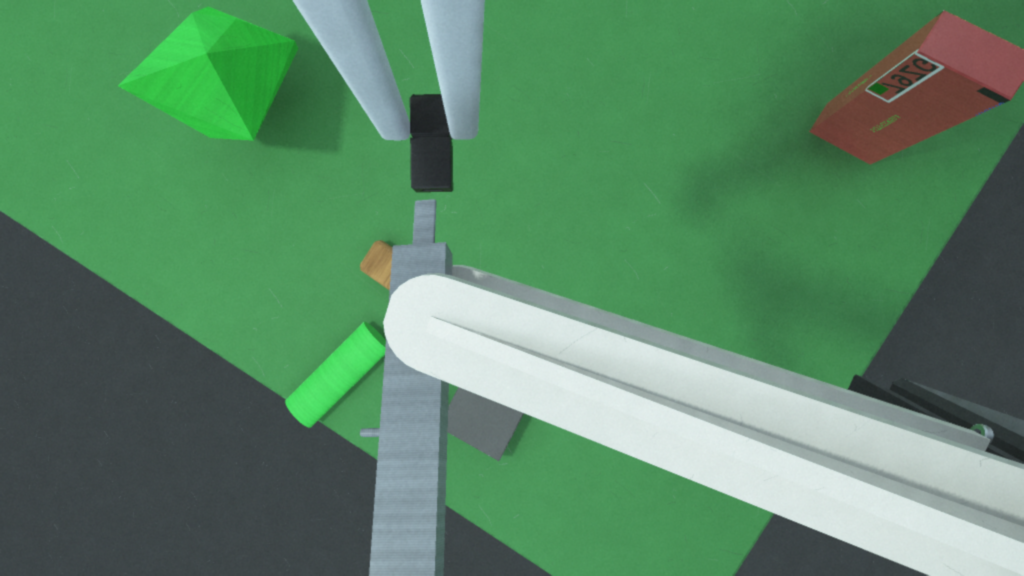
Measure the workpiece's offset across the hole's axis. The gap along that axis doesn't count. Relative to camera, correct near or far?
Far
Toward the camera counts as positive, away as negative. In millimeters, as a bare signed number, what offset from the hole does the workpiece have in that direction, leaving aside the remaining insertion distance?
21.4
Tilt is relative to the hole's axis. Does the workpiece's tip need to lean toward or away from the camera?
It needs to lean toward the camera.
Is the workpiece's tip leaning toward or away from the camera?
It's leaning away from the camera.
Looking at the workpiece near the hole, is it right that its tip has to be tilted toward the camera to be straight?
Yes
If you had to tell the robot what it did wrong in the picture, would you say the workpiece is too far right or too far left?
I'd say it's too far left.
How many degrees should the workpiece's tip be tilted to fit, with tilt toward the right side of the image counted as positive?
-3°
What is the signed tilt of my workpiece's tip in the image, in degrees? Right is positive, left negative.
3°
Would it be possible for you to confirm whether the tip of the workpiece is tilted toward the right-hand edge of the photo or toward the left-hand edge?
It is tilted toward the right-hand edge.
